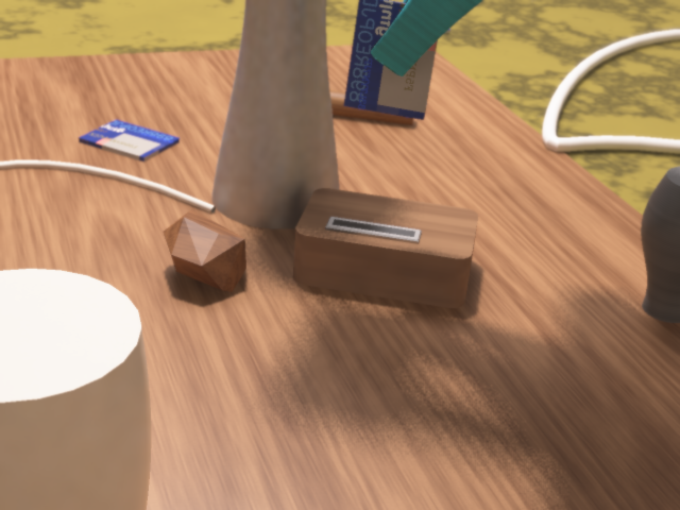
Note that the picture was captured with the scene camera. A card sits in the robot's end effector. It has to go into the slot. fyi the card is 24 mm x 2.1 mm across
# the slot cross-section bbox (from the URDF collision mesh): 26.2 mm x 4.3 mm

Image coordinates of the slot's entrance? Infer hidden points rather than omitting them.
[373, 228]
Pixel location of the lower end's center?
[383, 112]
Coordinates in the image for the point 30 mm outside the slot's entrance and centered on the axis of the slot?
[382, 139]
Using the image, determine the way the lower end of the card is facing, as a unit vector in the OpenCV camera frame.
[-0.14, 0.93, 0.33]
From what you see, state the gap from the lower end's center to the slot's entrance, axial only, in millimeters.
40
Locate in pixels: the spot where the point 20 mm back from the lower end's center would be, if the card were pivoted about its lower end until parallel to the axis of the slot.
[390, 46]
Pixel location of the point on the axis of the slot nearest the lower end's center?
[385, 108]
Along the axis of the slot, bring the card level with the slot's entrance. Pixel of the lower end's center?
[372, 233]
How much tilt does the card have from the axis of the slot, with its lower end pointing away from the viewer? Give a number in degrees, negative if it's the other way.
-9
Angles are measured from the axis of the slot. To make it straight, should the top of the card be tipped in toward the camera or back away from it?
It should be tipped 9 degrees in toward the camera.
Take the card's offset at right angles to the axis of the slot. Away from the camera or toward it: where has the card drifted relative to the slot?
Toward it
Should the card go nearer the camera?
No
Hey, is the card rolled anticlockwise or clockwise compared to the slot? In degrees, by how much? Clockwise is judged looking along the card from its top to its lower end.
1° clockwise
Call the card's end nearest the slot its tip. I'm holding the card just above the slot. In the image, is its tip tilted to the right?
No
